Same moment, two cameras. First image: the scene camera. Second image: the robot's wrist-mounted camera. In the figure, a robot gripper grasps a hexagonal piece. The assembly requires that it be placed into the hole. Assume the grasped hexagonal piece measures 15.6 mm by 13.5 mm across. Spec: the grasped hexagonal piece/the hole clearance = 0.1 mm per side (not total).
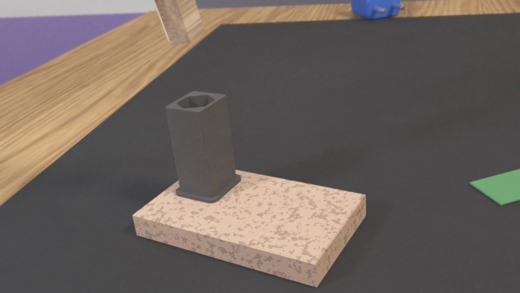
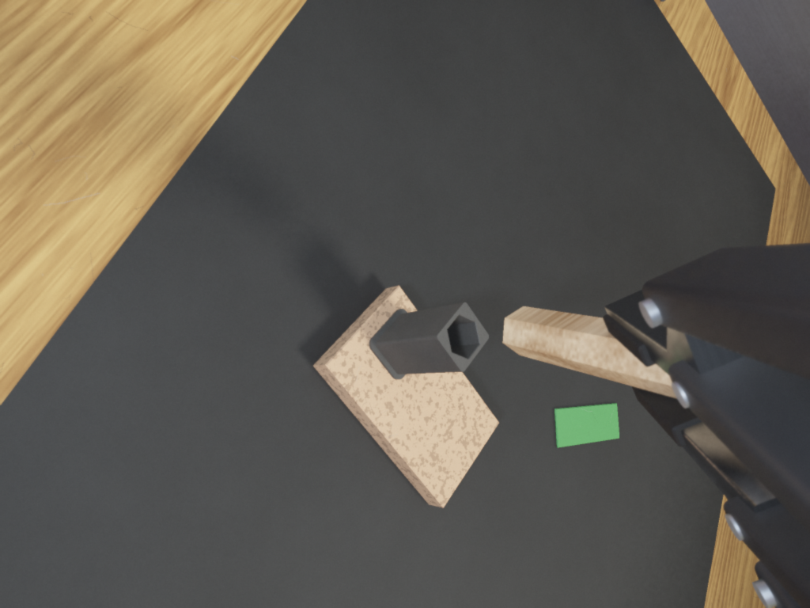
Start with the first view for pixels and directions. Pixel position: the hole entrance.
(195, 101)

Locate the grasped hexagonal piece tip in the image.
(185, 34)

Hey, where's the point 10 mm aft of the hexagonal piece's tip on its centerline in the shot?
(177, 10)

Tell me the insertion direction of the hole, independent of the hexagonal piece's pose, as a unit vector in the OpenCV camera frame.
[0.09, 0.90, 0.43]

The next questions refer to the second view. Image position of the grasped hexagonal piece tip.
(521, 330)

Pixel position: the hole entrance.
(464, 336)

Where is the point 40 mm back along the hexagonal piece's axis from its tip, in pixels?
(615, 350)

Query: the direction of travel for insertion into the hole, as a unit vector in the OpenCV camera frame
[-0.60, 0.12, 0.79]

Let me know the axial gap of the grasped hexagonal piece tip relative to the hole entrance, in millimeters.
26.8 mm

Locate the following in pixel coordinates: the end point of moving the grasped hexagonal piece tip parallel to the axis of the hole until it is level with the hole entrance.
(463, 337)

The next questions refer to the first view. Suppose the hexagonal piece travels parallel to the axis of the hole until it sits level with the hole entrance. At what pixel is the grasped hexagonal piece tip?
(195, 101)

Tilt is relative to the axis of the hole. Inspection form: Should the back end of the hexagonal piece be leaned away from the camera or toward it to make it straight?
The back end should be leaned 14° away from the camera.

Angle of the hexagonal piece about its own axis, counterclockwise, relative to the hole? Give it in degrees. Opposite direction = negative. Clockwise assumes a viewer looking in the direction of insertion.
-12

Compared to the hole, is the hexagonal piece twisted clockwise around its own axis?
yes

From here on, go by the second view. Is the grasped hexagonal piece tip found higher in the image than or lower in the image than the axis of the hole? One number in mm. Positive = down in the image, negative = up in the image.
0.1

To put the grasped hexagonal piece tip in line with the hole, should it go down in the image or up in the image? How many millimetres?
up, 0.1 mm

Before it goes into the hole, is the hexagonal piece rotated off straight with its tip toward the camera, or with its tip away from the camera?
It's rotated with its tip away from the camera.
